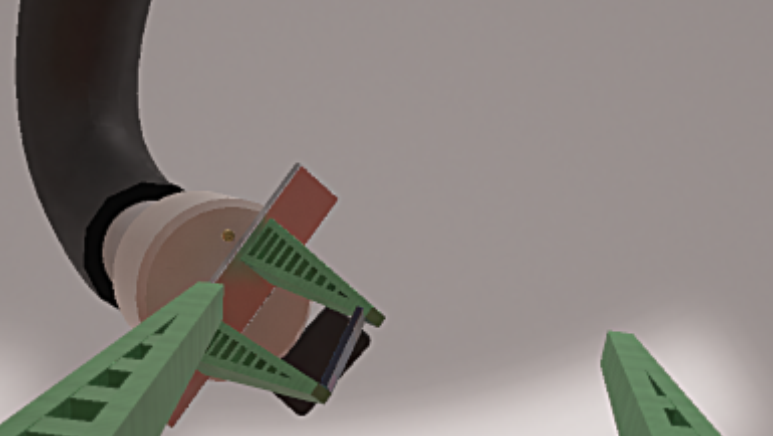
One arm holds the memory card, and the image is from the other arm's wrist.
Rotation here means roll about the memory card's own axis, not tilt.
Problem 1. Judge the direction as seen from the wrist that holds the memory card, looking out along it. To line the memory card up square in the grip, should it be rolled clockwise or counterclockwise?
counterclockwise
